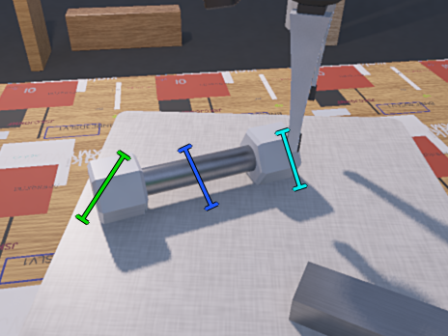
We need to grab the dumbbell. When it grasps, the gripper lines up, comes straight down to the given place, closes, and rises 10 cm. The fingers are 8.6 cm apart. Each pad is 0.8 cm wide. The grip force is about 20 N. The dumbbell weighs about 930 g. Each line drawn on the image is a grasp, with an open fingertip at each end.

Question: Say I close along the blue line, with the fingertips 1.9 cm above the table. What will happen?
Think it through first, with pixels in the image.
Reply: Open fingertips: (184, 148) and (211, 206)
Way in: clear.
The fingers overlap it by 1.6 cm from their tips.
Width at the pads: 2.4 cm
Once gripped, the pads press on it about 5° from head-on.
Weight: about 930 g
Center of mass: (198, 169), 0.2 cm horizontally from the middle of where it's gripped
The pads can hold that.
Answer: It's held firmly, and lifts cleanly.
